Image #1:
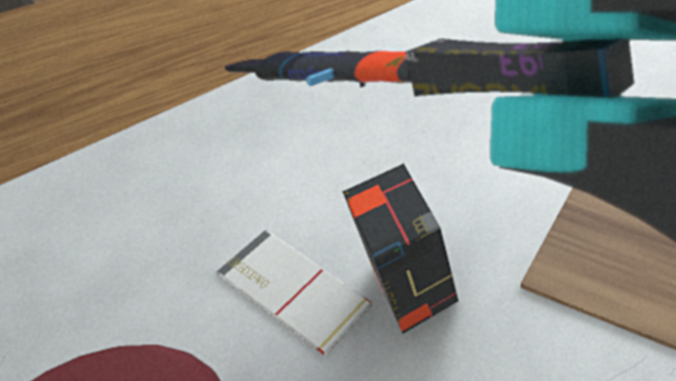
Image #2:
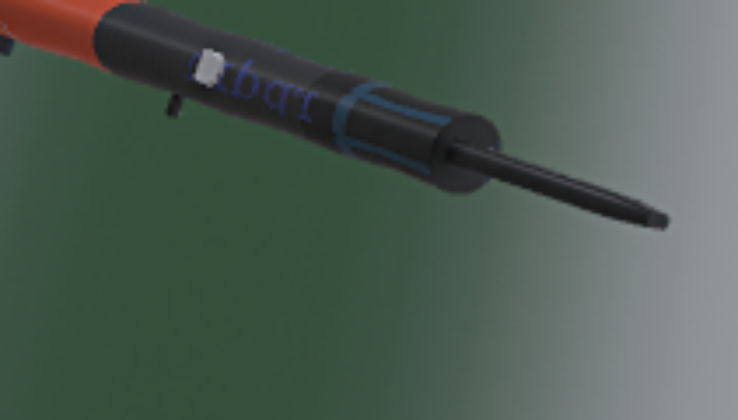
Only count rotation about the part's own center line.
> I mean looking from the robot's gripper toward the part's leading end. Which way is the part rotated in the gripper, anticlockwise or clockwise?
anticlockwise
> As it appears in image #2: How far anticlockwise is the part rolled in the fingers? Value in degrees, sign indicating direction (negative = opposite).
-17.7
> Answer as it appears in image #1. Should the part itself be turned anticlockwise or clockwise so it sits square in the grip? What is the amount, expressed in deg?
clockwise, 17.7°
